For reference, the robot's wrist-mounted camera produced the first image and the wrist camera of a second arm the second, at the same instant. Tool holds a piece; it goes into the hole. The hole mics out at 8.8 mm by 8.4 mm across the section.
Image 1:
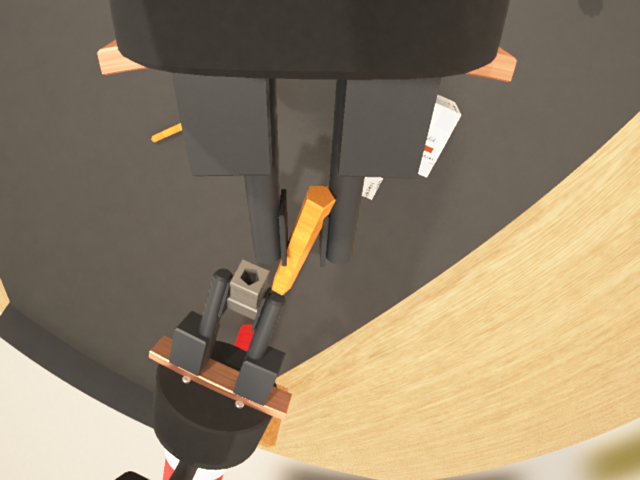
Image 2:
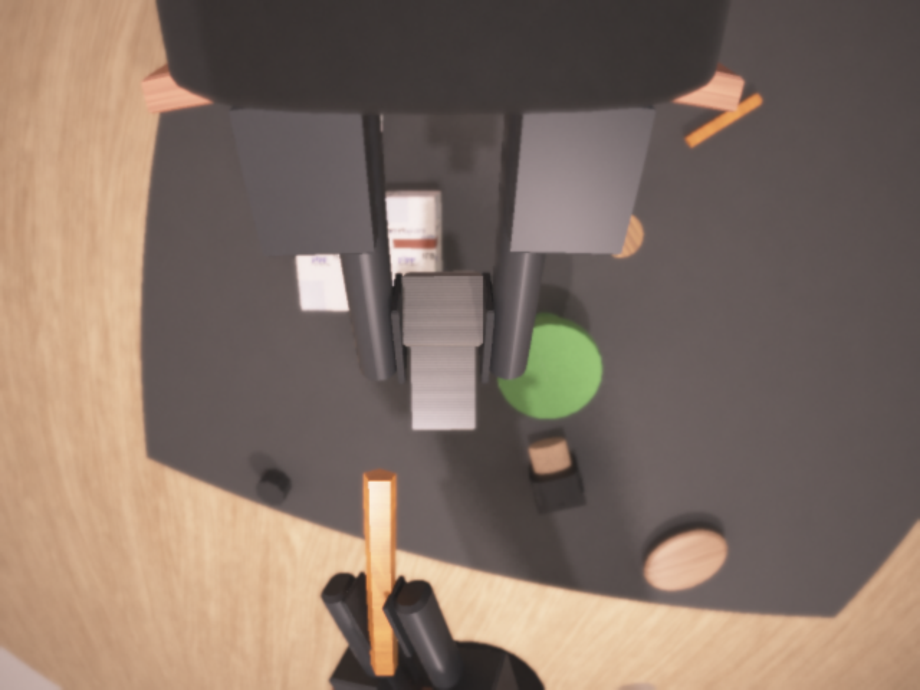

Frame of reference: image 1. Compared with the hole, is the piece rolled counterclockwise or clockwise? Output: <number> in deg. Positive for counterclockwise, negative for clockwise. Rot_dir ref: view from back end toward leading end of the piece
12

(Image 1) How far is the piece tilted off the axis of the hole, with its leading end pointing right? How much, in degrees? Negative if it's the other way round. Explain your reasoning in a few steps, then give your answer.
Leading end at [280, 286]
50 mm back along its center line: [308, 224]
If it were straight, that would be at [300, 220]
The difference has a component of 8.5 px right
At about 3.42 px/mm, that's 8.5 / 3.42 = 2.5 mm
Its back end leans asin(2.5 / 50) = 3° that way, so its leading end points left
So: -3

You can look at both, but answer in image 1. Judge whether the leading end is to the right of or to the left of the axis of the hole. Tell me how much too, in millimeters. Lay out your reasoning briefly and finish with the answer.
Leading end at [280, 286], hole at [250, 276]
Gap along the axis ≈ 12.1 mm
Pushed straight in, it lands at [277, 296]
Its miss has a component of 30.7 px right
Scale that way ≈ 2.22 px/mm
Offset = 30.7 / 2.22 = 13.8 mm
So: 13.8 mm right

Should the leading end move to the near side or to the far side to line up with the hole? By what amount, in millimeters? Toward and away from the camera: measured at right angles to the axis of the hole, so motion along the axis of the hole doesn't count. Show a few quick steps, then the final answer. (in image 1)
Image 1: leading end at [280, 286], hole at [250, 276]
Image 2: leading end at [379, 474], hole at [443, 421]
Let g be the gap along the axis, d the offset away from image 1's camera, and s the offset to the right in image 1
s ≈ 13.8 mm
In image 1 it looks -3.0 mm out along the axis: 0.4 g + 0.91 d - 0.1 s = -3.0
In image 2 it looks 12.6 mm out along the axis: 0.95 g - 0.3 d - 0.08 s = 12.6
Solving: g = 12.2 mm, d = -7.1 mm
So: 7.1 mm to the far side
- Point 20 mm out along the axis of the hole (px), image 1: [251, 256]
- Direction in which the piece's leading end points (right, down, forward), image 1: [-0.26, 0.48, 0.84]
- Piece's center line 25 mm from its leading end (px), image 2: [380, 562]
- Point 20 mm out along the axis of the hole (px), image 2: [444, 498]
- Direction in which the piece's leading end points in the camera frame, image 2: [0.05, -0.99, -0.16]
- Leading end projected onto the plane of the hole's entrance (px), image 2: [377, 426]
